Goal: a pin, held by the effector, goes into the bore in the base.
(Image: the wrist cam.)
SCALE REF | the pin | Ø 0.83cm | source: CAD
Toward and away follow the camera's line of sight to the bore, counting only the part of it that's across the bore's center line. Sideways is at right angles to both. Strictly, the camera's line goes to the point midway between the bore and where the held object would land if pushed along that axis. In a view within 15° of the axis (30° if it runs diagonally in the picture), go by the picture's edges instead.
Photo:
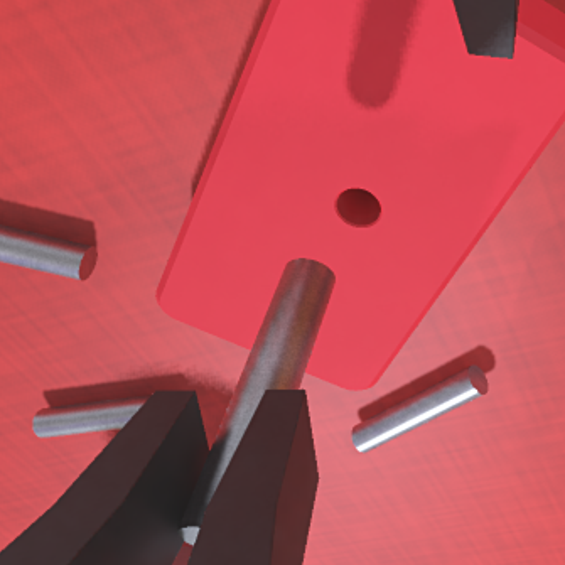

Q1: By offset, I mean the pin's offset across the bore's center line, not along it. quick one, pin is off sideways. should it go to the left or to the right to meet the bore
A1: to the right

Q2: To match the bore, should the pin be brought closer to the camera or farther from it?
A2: Farther

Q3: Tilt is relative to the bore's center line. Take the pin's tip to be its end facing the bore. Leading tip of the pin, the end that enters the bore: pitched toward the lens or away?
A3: Toward the lens

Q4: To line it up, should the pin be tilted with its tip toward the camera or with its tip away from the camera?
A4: Tilt it 12° with its tip away from the camera.

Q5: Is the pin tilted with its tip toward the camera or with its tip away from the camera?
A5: It's tilted 12° with its tip toward the camera.
